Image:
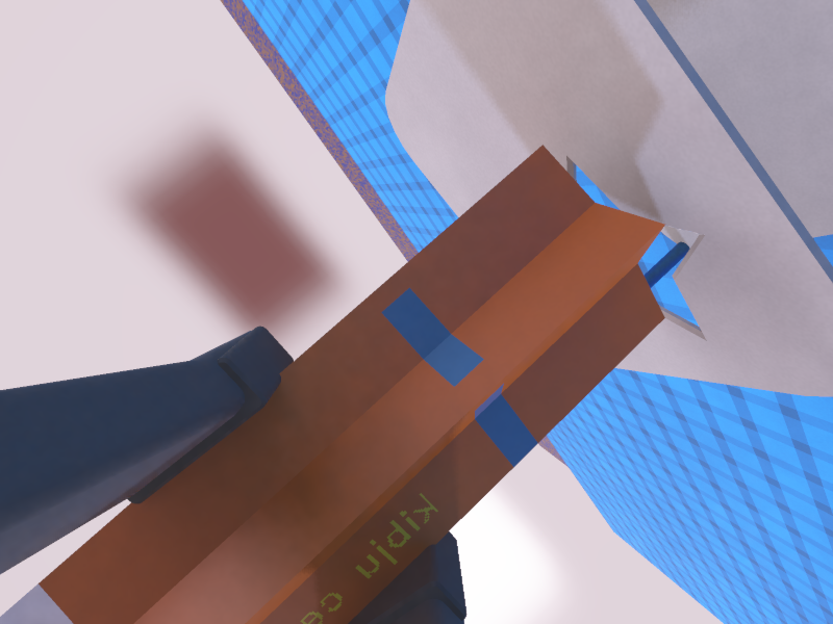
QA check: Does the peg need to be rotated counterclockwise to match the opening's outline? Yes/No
Yes
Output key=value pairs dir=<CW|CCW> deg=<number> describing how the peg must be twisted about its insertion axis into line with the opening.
dir=CCW deg=5
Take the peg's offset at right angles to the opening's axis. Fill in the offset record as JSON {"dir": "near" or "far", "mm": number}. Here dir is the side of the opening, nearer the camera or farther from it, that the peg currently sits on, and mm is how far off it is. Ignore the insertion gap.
{"dir": "near", "mm": 16.0}
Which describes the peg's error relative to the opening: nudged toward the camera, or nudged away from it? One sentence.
It's nudged toward the camera.
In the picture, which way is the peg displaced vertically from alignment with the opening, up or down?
Up
